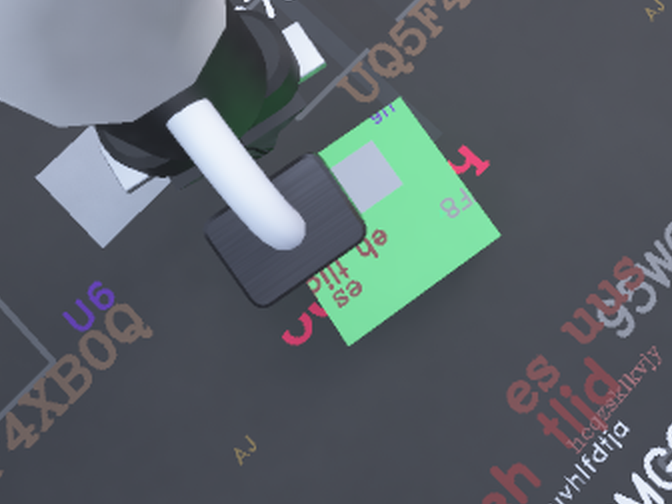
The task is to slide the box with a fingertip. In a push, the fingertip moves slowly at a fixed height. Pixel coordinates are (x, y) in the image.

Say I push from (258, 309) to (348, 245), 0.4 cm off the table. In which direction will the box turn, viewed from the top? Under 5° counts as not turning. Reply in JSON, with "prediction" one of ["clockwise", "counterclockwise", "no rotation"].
{"prediction": "no rotation"}
